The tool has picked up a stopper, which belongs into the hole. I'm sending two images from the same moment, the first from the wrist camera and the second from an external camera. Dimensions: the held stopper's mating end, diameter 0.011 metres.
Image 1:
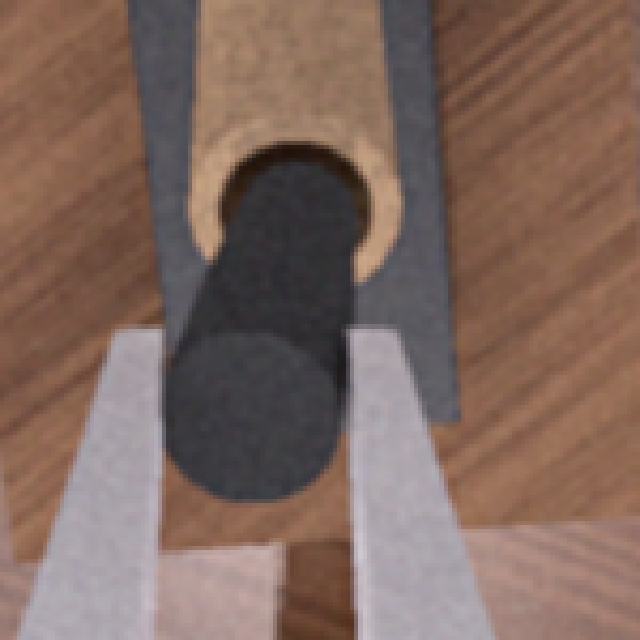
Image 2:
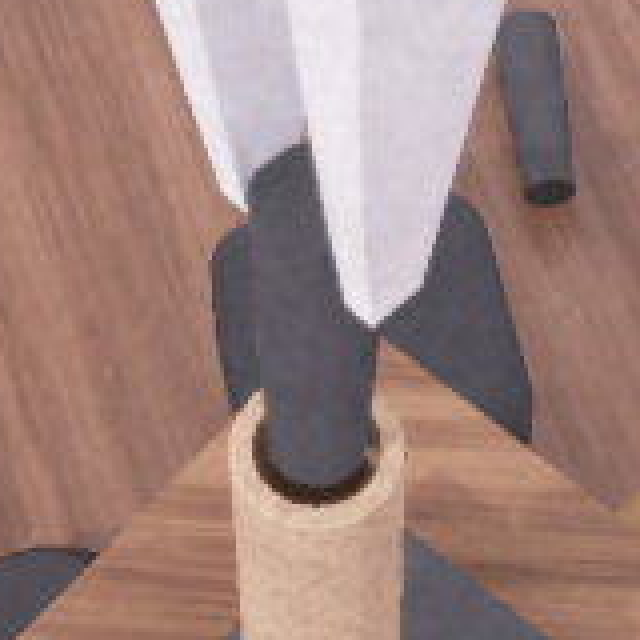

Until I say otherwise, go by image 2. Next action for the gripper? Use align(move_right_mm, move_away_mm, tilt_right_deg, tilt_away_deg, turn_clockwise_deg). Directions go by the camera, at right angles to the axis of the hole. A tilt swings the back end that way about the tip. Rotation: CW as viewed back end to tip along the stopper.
align(-0.1, 0.3, -1, -9, 0)
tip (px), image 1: (298, 218)
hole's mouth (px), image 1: (295, 210)
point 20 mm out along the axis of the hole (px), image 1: (299, 346)
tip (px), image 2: (317, 444)
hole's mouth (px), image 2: (317, 447)
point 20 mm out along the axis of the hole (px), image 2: (314, 340)
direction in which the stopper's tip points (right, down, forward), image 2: [-0.01, 0.68, 0.73]
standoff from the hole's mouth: 1.0 mm
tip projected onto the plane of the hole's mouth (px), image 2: (317, 449)
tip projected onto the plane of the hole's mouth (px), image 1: (298, 212)
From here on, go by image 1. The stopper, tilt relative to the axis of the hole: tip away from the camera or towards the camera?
away
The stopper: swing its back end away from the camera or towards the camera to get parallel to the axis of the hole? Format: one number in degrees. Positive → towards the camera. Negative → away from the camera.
-7
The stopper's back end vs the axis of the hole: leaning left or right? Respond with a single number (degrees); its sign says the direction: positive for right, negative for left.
-6
